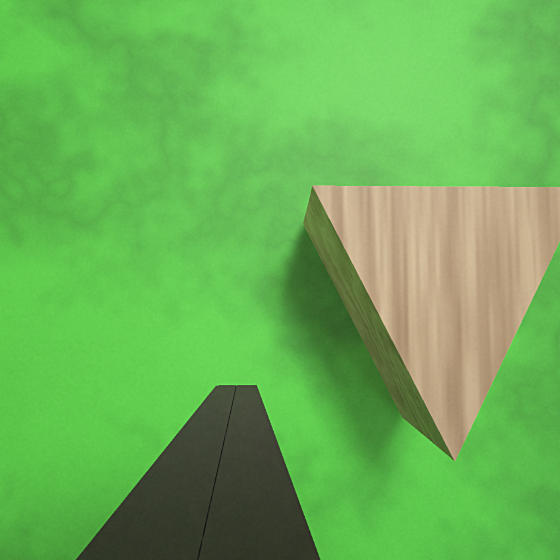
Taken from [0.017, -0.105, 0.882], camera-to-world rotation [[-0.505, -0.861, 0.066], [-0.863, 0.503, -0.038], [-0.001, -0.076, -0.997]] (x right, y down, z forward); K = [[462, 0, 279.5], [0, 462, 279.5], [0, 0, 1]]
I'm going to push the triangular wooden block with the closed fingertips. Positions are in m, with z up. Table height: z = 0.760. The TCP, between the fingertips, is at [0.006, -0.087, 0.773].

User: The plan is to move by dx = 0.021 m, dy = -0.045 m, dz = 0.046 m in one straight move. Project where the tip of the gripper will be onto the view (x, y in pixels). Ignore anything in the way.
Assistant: [409, 150]

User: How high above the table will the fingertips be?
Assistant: 0.060 m

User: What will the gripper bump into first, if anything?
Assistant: Nothing

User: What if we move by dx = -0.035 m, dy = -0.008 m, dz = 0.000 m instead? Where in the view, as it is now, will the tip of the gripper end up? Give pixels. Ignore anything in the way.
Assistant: [345, 511]
